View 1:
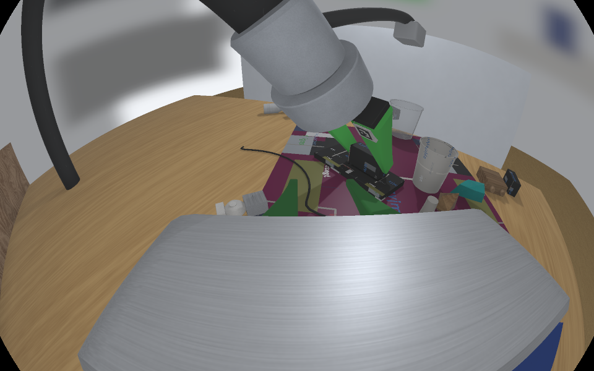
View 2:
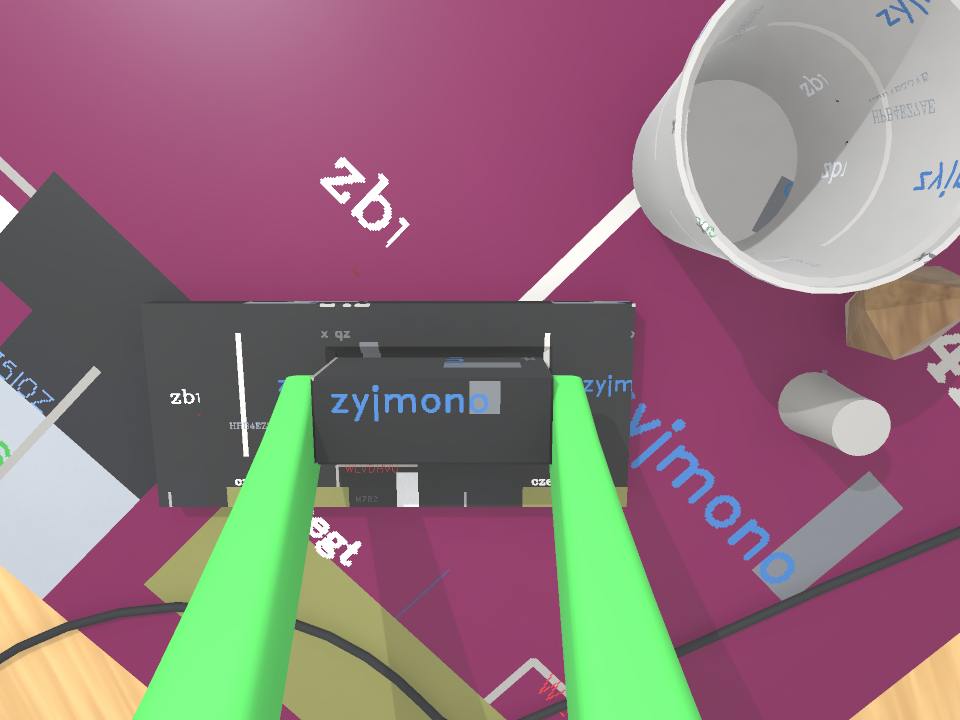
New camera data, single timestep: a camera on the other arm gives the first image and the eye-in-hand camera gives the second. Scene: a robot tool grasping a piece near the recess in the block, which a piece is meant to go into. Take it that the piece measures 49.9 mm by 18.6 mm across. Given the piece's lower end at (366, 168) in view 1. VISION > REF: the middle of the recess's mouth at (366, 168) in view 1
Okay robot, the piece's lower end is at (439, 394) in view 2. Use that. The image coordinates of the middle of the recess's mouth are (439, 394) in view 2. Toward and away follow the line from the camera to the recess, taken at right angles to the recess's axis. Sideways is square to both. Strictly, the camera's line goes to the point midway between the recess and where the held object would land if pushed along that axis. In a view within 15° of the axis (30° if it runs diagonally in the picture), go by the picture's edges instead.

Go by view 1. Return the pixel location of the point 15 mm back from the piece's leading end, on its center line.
(368, 158)
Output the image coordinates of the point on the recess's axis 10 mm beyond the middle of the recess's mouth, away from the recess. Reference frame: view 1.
(367, 161)
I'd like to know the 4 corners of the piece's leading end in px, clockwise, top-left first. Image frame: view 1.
(348, 162), (356, 158), (385, 175), (377, 179)
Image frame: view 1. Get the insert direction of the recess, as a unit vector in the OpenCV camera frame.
[0.01, 0.80, 0.61]
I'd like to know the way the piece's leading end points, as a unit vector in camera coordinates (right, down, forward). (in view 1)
[0.01, 0.80, 0.61]
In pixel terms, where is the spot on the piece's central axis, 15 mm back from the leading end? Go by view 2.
(435, 409)
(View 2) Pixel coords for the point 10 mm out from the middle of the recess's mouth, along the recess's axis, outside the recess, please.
(436, 404)
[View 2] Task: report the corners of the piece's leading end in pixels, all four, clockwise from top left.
(338, 359), (539, 359), (538, 428), (341, 428)
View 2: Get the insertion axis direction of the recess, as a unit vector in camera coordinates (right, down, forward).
[0.00, -0.19, 0.98]
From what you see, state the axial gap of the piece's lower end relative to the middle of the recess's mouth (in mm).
0.2
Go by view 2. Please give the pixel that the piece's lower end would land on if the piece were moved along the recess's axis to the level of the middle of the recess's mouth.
(439, 394)
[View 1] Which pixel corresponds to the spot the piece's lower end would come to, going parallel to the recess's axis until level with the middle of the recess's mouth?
(366, 168)
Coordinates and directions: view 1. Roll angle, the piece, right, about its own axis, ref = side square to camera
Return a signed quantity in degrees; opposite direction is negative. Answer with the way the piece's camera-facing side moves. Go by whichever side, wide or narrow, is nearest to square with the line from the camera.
-33
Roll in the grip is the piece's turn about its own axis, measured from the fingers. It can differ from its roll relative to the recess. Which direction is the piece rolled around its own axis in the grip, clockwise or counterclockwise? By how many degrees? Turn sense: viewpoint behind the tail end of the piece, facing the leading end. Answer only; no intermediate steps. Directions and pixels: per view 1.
0 degrees
